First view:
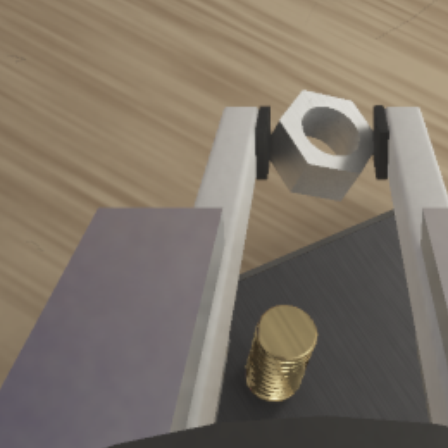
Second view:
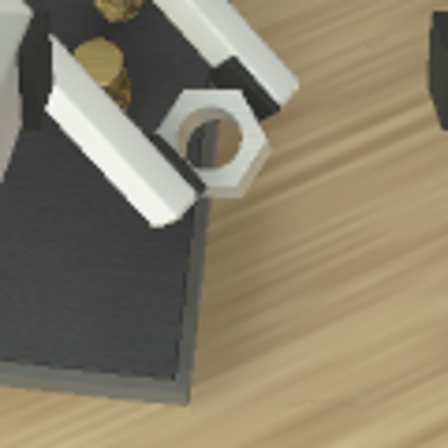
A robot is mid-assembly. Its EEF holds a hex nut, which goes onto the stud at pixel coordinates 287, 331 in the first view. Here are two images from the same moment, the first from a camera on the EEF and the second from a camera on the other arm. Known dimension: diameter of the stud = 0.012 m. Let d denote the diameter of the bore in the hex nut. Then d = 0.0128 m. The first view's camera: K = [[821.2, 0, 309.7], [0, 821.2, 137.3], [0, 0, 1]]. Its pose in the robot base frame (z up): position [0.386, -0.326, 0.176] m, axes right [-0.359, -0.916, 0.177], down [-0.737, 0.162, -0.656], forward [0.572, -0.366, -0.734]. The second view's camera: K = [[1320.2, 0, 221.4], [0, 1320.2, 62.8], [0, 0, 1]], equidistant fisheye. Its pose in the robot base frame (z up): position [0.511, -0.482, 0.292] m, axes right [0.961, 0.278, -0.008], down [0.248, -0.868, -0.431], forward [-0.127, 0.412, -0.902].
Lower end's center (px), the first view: (312, 160)
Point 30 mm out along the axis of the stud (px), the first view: (316, 242)
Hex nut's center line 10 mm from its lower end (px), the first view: (330, 131)
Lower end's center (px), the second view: (217, 150)
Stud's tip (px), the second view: (97, 62)
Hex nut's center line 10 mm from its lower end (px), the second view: (209, 138)
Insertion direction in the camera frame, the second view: [0.01, 0.43, 0.90]
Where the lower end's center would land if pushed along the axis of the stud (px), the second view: (217, 166)
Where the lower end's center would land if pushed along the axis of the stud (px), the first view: (304, 187)

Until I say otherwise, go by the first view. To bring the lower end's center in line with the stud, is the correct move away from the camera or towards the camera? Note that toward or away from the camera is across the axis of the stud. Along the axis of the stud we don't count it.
Towards

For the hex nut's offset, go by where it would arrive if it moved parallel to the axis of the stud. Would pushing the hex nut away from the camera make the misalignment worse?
Yes

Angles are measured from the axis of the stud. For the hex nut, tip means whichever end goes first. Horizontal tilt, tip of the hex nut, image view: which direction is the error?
Left

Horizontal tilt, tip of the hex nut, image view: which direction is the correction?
Right

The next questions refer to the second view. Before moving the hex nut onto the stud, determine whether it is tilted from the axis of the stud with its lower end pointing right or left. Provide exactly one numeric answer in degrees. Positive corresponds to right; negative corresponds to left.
9.0

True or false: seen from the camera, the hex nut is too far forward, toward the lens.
True

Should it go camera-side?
No.
